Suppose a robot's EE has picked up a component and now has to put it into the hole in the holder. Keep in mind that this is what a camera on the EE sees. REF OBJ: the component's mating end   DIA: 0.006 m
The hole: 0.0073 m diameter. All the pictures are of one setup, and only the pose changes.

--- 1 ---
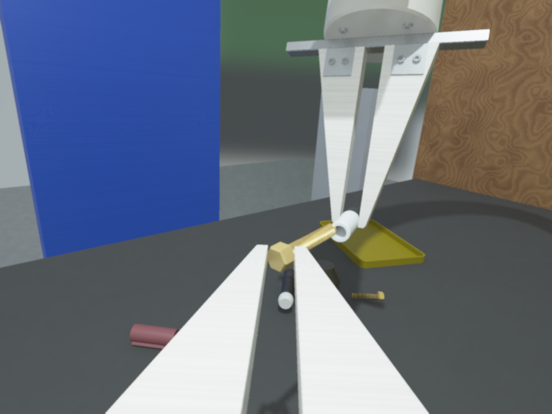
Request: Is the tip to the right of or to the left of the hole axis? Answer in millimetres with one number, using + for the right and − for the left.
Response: 1
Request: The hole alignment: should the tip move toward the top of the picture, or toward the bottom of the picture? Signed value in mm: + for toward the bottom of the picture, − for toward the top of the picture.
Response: 8
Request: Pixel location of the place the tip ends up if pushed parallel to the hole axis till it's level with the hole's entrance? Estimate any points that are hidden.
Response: (342, 217)
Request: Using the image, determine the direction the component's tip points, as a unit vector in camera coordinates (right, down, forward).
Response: [0.67, -0.26, 0.70]

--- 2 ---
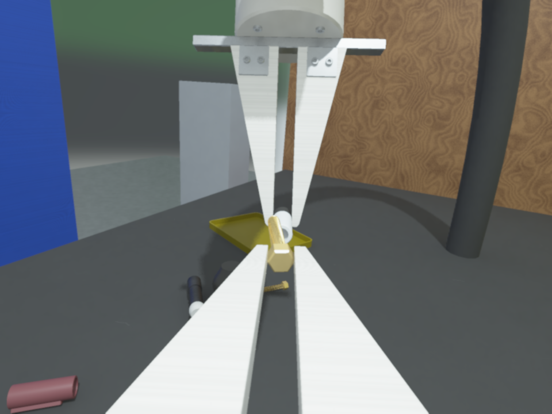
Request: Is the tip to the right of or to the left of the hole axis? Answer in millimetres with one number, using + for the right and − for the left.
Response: -4
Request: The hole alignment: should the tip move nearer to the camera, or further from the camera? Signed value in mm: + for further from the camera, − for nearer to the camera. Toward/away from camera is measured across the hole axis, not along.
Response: 10
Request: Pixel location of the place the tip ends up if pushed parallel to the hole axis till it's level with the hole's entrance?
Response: (274, 215)
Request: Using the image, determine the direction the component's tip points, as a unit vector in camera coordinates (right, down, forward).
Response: [-0.08, -0.37, 0.93]

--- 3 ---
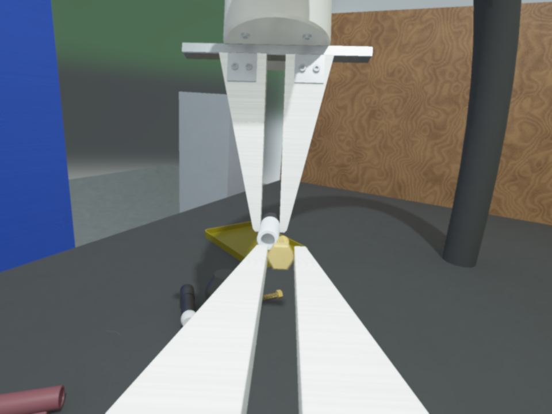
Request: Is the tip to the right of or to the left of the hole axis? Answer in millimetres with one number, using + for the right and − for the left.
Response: 8
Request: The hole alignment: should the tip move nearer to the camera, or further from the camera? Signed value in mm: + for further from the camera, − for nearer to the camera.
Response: 3
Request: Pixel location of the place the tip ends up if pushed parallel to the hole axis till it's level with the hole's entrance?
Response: (283, 236)
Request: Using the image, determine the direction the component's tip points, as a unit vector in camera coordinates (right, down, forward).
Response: [0.04, -0.06, 1.00]

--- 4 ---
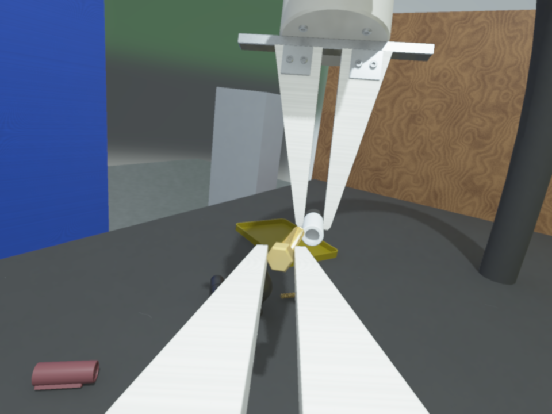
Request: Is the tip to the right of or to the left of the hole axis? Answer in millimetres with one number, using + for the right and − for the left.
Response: -7
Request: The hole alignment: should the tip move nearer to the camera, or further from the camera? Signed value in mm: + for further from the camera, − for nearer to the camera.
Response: 3
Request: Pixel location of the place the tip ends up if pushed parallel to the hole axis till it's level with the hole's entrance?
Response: (299, 227)
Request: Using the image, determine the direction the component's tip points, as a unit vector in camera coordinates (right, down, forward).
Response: [0.26, -0.20, 0.94]

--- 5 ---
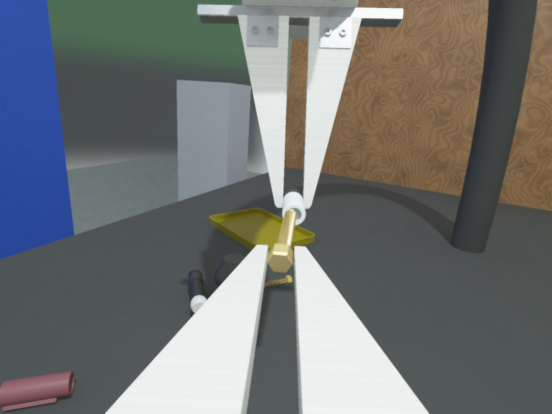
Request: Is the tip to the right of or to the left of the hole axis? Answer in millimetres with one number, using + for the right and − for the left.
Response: -2
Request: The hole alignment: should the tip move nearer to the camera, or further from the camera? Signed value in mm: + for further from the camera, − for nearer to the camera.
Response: 0
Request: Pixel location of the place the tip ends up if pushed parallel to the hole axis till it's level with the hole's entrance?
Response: (290, 214)
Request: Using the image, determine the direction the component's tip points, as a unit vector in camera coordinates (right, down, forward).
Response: [0.15, -0.46, 0.87]

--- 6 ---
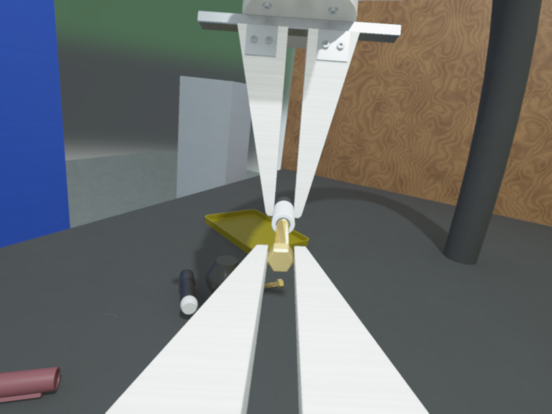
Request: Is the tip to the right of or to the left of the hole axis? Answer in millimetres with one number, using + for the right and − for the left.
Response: 0
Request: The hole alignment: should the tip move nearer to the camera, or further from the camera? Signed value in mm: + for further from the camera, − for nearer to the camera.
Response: 0
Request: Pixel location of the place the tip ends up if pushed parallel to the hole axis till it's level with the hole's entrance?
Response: (283, 224)
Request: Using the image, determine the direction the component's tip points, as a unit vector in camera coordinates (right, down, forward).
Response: [0.05, -0.31, 0.95]

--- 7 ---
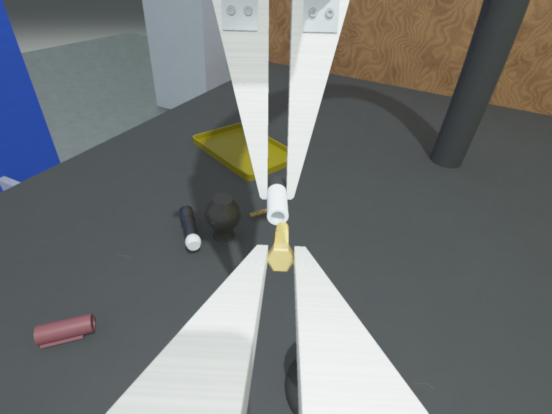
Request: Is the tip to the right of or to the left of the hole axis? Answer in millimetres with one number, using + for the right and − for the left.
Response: 2
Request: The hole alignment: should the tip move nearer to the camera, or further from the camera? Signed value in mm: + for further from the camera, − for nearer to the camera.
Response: 3
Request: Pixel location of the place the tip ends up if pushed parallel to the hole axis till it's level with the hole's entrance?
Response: (281, 211)
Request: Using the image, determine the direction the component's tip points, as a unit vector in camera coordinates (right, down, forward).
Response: [0.04, -0.27, 0.96]

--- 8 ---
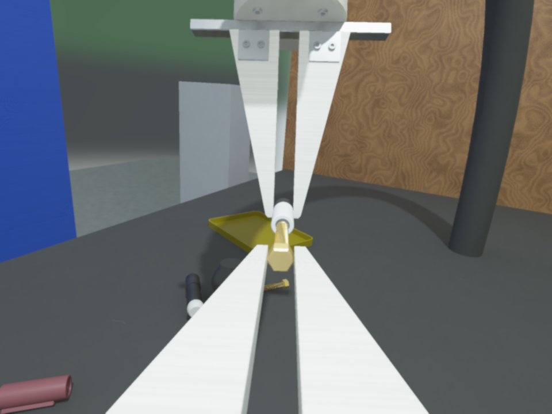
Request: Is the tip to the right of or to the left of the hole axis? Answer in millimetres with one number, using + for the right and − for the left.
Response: 0
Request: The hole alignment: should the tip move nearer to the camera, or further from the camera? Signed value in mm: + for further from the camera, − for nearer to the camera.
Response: 0
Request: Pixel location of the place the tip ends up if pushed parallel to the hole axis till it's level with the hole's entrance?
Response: (282, 225)
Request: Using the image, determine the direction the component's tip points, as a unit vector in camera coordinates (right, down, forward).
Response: [0.04, -0.27, 0.96]
